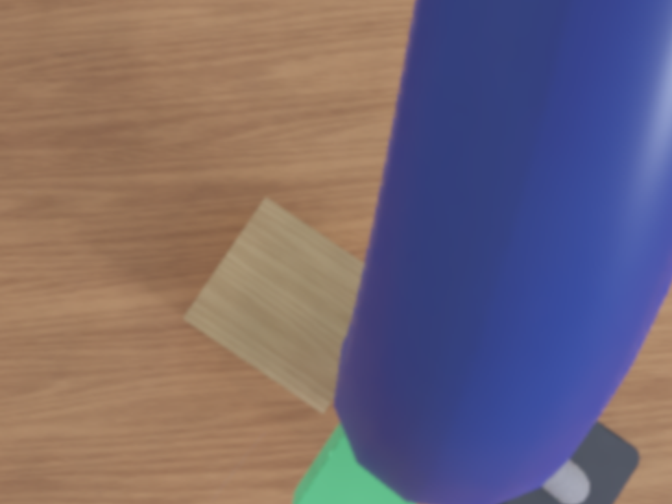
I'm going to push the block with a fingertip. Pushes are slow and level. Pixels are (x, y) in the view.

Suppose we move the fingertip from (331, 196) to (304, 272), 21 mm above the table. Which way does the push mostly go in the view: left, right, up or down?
down

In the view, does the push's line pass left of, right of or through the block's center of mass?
Through it

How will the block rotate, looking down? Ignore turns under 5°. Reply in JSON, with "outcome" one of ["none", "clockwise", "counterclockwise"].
{"outcome": "none"}
